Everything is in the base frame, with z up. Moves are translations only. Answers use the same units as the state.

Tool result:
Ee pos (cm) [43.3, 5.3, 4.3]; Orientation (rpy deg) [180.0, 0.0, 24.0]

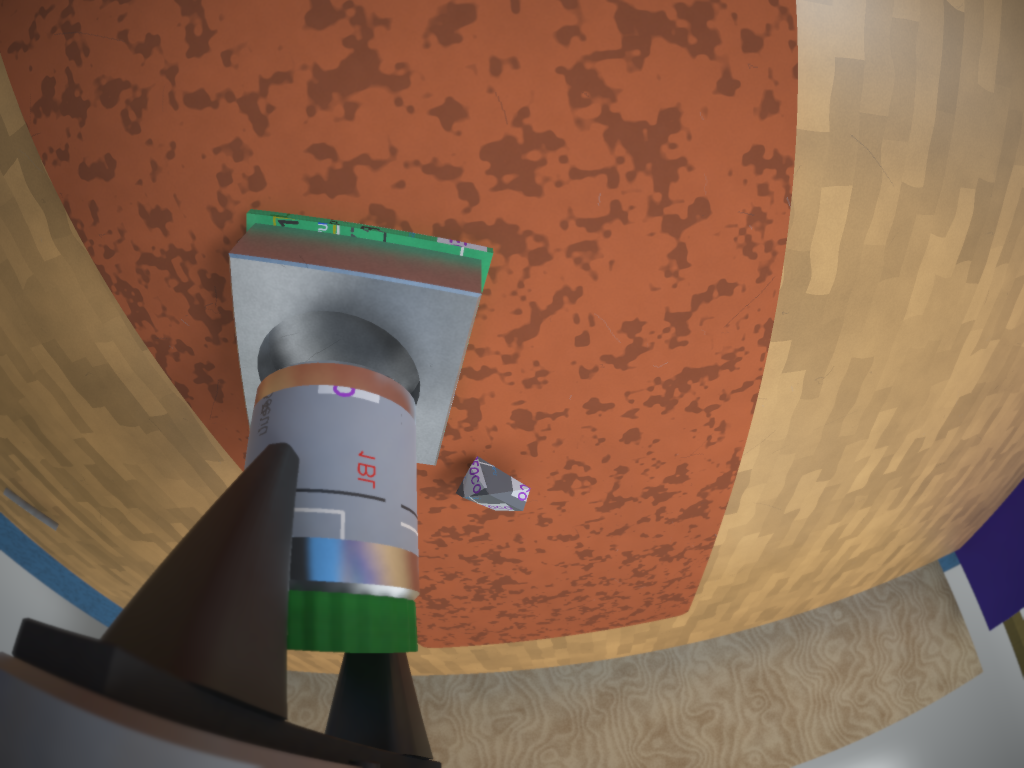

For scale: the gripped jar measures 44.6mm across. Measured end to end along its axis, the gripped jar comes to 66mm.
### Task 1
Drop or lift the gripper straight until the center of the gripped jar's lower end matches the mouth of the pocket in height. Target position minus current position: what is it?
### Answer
[0.0, 0.0, -0.8]
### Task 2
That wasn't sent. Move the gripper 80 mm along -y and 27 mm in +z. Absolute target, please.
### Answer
[43.3, -2.7, 7.0]
